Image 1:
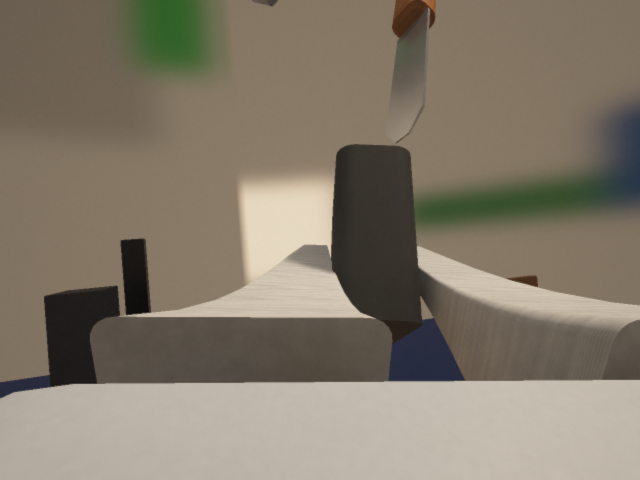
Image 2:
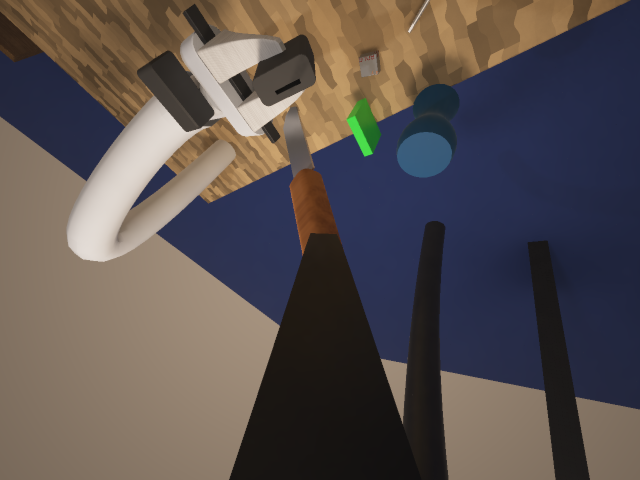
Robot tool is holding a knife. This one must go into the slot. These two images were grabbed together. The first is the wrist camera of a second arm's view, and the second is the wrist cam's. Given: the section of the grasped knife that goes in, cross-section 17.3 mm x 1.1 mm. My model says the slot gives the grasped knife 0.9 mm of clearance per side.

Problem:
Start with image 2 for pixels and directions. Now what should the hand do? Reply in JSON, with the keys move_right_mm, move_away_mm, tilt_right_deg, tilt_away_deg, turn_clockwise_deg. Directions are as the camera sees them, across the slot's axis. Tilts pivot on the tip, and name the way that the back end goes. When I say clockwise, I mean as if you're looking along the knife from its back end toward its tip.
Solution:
{"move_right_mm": -1.7, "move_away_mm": -8.5, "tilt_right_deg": -10, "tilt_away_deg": -3, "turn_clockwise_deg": 33}

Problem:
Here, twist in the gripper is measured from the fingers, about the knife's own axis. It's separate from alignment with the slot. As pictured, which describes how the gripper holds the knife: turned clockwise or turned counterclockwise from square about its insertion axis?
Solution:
It's held turned clockwise from square.

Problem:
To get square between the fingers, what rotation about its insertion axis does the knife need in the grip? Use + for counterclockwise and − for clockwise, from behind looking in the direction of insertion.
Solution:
31°
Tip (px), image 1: (402, 138)
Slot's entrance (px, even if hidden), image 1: (377, 189)
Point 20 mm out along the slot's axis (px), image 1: (376, 138)
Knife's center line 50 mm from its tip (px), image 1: (410, 49)
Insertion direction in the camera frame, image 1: [-0.05, 0.92, -0.40]
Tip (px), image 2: (288, 111)
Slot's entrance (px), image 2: (287, 87)
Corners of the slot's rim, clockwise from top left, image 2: (274, 91), (299, 78), (301, 83), (276, 95)
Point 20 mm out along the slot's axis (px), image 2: (286, 99)
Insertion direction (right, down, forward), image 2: [-0.04, -0.78, 0.63]
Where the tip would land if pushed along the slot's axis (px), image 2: (289, 100)
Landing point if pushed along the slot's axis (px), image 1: (405, 184)
